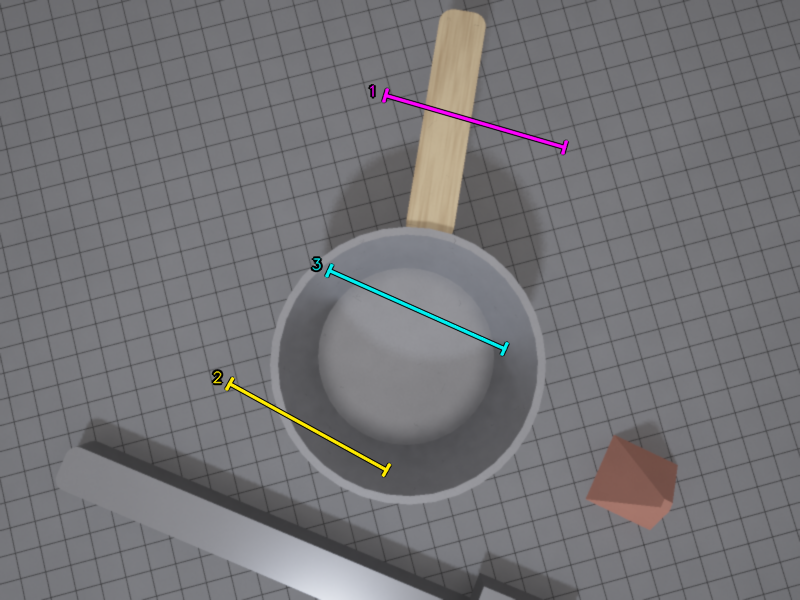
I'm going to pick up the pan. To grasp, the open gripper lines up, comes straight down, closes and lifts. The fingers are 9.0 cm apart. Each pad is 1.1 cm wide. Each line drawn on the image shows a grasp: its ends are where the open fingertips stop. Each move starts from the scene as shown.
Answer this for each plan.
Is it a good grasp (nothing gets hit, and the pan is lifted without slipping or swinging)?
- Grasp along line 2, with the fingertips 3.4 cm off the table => No
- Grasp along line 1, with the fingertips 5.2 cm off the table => No
